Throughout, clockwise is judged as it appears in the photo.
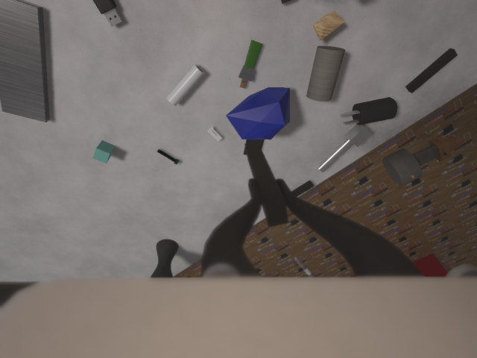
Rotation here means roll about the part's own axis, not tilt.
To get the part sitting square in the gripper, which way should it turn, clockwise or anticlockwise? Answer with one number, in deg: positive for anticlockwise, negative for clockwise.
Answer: -14
